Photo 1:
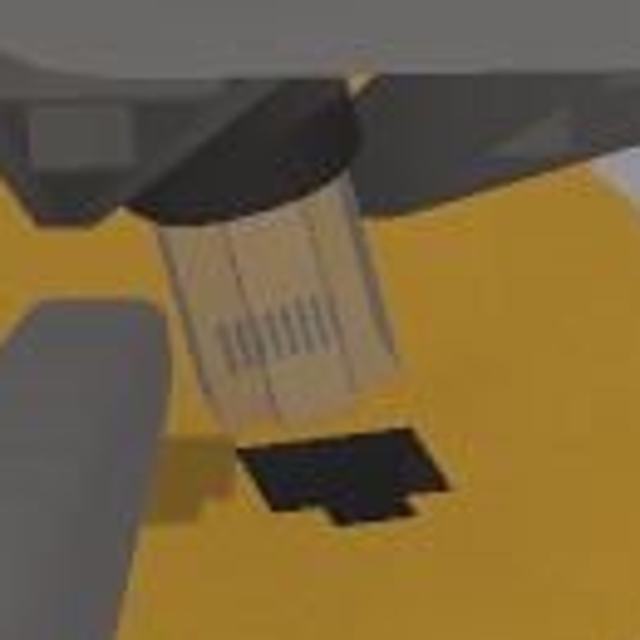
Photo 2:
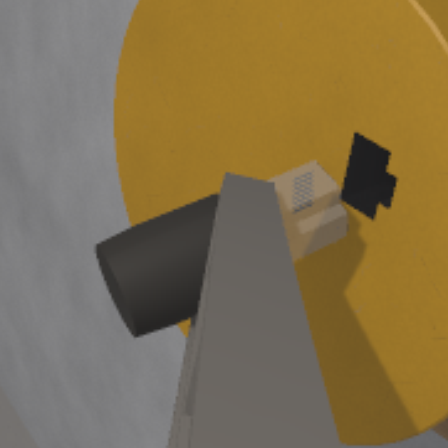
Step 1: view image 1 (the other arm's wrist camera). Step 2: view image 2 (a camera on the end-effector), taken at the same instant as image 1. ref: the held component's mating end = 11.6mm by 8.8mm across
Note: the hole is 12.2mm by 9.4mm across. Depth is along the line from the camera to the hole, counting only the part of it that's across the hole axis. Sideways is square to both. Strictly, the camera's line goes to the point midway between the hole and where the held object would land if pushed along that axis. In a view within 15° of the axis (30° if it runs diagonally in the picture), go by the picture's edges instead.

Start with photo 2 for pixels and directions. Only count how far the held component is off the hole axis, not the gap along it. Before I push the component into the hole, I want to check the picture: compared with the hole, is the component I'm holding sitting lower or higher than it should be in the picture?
lower
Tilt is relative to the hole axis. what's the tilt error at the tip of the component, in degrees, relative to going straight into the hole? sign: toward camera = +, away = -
+21°
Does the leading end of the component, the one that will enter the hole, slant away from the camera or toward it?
toward
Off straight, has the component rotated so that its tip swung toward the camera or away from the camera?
Toward the camera
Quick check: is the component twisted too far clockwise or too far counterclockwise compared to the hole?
clockwise
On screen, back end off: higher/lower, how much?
Lower, 3°
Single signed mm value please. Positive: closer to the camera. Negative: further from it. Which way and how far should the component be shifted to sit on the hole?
3
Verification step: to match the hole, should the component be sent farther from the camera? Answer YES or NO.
NO
